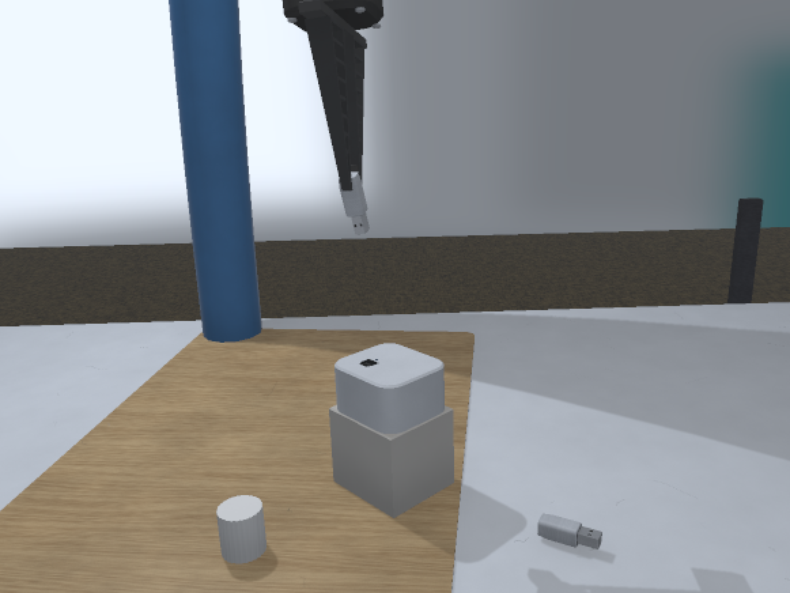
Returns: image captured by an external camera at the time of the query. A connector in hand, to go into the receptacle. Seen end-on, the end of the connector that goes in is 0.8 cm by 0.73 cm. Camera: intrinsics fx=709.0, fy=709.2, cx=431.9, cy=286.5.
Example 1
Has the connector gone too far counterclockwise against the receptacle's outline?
Yes
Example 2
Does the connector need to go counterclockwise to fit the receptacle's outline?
No
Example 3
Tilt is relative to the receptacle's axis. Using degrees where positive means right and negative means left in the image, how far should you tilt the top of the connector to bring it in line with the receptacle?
10°
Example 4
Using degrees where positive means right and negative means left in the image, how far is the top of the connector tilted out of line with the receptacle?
-10°
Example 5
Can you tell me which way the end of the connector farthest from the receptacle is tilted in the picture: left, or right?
Left
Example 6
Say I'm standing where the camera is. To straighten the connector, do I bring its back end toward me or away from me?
Away
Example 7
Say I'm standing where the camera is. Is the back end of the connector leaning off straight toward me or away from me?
Toward
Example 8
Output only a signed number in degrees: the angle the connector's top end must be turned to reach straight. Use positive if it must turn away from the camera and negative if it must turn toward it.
9
